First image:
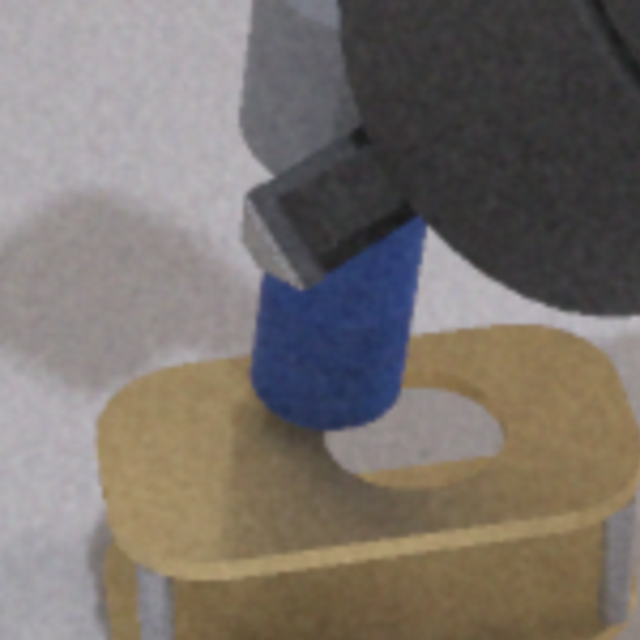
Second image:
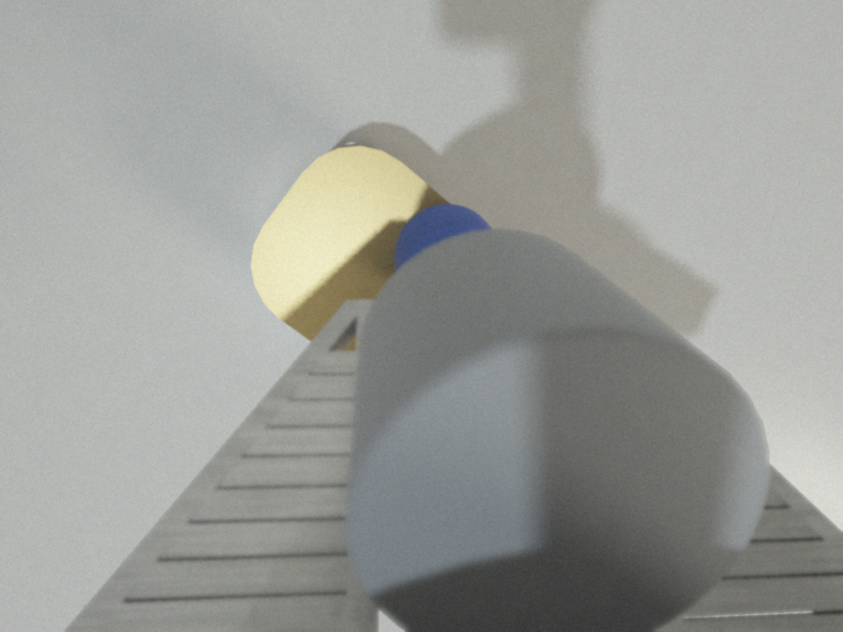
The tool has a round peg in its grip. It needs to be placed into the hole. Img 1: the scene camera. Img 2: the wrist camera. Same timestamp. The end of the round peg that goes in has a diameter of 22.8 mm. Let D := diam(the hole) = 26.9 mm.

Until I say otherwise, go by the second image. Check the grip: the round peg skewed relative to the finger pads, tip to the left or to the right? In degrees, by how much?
0.0°

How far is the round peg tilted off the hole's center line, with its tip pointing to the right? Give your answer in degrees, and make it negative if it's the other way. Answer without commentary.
-1.6

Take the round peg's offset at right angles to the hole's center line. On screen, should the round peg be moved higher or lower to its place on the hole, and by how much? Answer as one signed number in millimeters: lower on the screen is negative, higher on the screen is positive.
-16.6 mm

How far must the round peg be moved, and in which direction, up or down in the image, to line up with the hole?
16.6 mm down

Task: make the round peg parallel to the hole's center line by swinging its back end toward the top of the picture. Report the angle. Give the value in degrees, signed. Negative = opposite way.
+6.9

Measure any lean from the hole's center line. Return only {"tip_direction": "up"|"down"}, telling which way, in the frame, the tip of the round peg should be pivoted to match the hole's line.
{"tip_direction": "down"}
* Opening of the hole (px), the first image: (414, 428)
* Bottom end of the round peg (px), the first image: (326, 377)
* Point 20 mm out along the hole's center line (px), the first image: (416, 323)
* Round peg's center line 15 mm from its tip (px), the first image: (336, 303)
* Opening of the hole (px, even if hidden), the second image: (447, 325)
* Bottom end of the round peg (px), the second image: (446, 255)
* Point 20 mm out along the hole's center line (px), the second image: (457, 355)
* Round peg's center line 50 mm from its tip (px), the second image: (491, 361)
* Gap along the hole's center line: 1.6 mm
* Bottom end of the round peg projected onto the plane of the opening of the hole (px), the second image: (445, 254)
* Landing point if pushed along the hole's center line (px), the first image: (326, 385)

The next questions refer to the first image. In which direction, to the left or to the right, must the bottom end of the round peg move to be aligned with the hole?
Right

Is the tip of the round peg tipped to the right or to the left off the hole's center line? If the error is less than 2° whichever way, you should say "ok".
Left

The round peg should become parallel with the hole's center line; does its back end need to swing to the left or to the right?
Left
